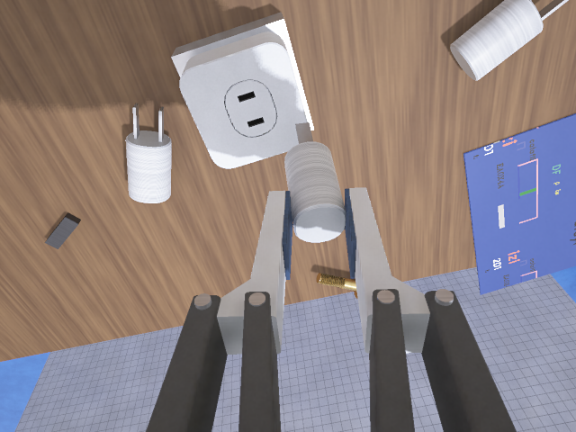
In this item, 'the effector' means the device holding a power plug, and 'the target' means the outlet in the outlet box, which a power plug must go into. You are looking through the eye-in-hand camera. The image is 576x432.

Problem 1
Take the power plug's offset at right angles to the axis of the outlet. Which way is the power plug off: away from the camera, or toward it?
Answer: away
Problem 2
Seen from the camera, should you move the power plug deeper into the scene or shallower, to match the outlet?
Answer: Shallower
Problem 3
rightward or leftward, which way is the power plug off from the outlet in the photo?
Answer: rightward
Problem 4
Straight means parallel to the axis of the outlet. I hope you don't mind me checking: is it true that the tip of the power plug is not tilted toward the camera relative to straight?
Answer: No
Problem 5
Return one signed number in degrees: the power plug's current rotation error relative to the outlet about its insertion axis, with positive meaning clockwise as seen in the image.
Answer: 11.2
